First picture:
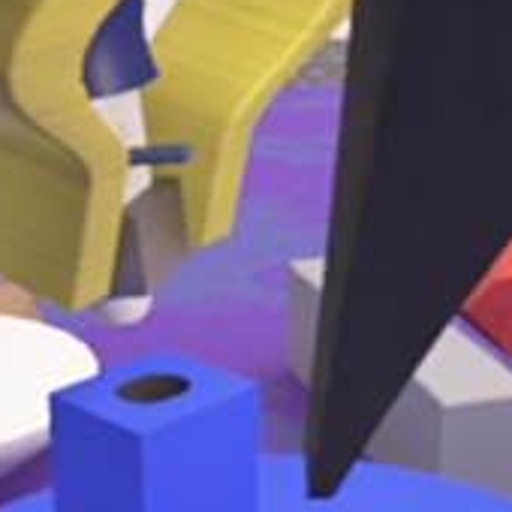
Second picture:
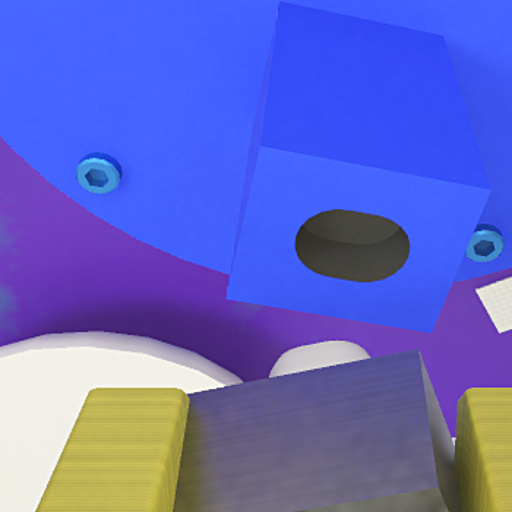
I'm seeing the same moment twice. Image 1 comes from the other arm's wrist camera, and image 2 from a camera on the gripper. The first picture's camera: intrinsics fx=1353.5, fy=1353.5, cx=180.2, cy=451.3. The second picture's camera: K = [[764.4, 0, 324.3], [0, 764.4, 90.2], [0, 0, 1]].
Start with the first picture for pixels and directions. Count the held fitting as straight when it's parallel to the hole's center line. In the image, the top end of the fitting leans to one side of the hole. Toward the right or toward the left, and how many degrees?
Toward the left, 7°
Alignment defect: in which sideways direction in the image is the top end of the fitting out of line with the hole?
Left
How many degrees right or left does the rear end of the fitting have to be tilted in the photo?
7° right.
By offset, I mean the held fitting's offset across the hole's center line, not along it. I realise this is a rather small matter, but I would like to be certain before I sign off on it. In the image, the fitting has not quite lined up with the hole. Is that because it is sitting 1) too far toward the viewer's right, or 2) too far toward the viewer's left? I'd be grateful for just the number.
2
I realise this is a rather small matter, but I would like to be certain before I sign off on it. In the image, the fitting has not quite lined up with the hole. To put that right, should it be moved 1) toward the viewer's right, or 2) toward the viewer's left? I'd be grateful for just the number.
1
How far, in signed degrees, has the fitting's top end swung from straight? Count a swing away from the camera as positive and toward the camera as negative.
+3°
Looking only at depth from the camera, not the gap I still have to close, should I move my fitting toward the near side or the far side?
Toward the near side.
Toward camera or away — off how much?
6.2 mm away from the camera.
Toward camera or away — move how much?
6.2 mm toward the camera.
